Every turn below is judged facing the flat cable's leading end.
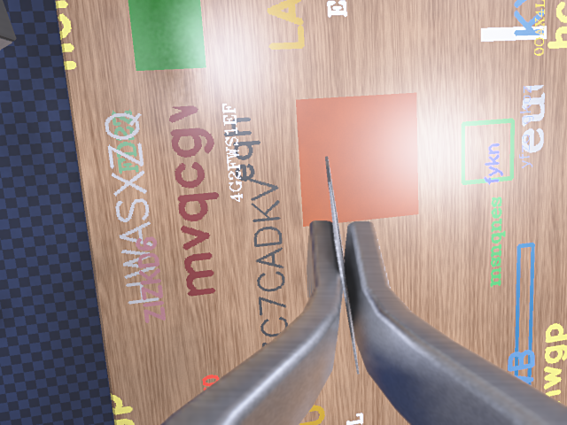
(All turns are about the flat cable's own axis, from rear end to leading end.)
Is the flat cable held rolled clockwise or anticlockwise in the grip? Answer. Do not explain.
Clockwise
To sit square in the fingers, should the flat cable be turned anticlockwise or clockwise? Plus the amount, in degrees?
Anticlockwise, 12°
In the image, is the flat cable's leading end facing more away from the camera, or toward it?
Away
